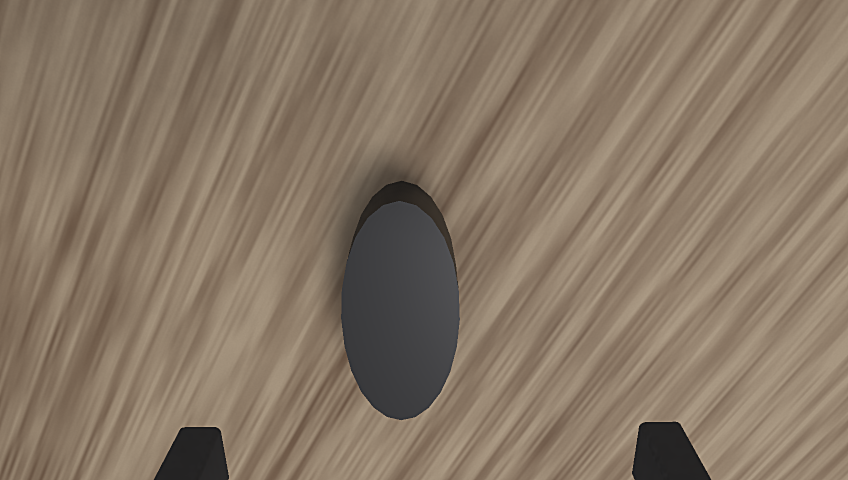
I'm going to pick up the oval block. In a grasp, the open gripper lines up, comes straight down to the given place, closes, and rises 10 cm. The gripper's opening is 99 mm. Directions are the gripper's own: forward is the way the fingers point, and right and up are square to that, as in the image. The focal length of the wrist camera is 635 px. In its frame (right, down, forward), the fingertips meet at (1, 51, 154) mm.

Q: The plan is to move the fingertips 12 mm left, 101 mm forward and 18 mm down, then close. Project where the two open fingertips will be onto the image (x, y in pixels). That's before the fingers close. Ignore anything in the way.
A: (273, 311) and (521, 308)

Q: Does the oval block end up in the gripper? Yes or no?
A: Yes
